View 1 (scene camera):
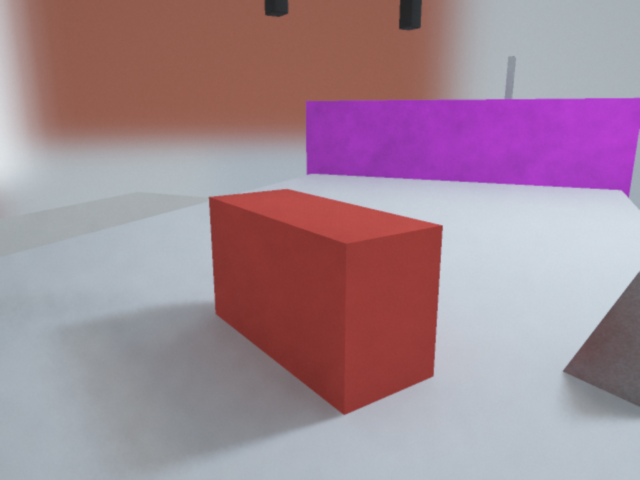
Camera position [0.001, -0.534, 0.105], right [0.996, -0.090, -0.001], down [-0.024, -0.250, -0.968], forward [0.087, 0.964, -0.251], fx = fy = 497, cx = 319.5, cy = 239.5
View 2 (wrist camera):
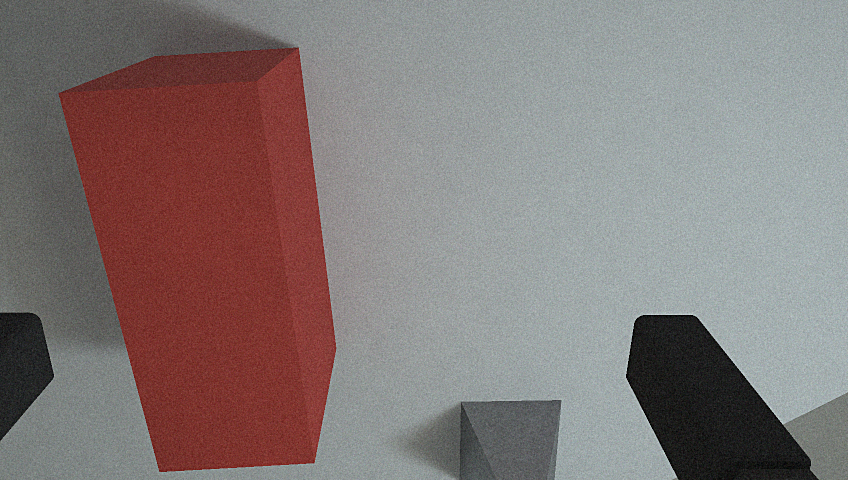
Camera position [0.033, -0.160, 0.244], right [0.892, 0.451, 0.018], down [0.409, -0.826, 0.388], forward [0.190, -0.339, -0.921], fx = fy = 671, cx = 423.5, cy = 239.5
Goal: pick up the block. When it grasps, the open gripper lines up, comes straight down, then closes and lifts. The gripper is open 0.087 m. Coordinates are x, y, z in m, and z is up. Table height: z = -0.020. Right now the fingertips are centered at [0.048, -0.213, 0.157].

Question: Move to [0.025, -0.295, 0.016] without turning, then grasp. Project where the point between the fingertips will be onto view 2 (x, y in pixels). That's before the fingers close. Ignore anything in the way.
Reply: [234, 292]

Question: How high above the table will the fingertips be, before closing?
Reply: 0.036 m

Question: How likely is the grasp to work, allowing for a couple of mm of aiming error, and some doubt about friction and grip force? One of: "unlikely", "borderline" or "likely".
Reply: likely
